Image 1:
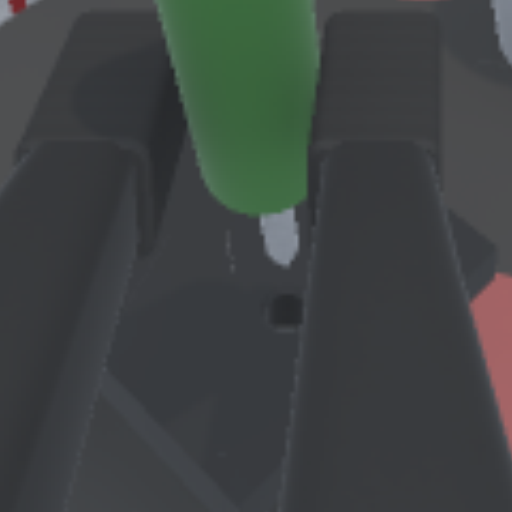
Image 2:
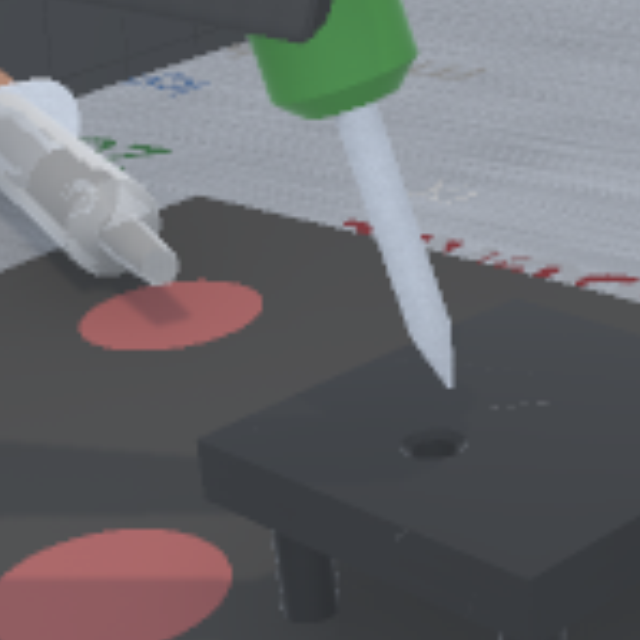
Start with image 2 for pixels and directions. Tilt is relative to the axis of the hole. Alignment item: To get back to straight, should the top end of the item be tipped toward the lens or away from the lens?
The top end should be tipped 5° toward the lens.
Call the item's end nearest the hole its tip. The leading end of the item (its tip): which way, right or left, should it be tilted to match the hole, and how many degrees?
Left, 15°
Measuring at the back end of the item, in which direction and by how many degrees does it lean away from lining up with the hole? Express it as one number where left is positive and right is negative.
+15°
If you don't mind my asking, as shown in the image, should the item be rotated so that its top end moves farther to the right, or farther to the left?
Its top end should move 15° farther to the right.
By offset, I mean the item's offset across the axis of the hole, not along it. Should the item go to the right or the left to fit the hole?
It should go to the left.
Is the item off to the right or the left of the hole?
It's off to the right.
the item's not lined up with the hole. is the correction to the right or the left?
to the left
